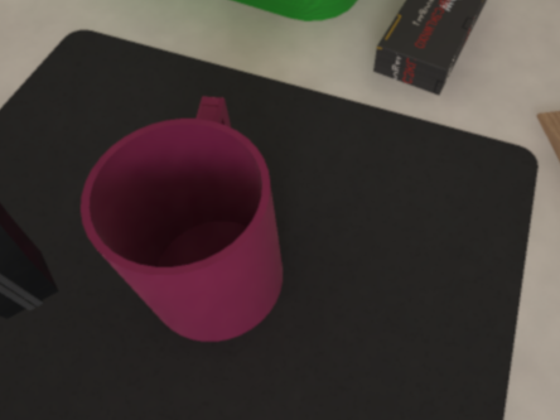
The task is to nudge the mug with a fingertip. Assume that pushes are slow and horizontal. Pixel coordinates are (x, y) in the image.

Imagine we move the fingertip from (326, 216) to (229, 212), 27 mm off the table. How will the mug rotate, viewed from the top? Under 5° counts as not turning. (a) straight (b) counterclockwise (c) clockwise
b
